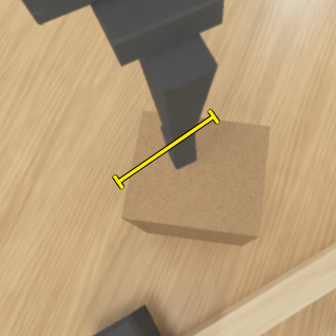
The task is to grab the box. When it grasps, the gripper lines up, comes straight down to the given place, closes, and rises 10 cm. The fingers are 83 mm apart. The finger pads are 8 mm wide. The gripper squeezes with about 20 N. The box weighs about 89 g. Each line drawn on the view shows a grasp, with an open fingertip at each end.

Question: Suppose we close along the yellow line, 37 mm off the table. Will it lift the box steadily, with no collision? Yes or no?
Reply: No
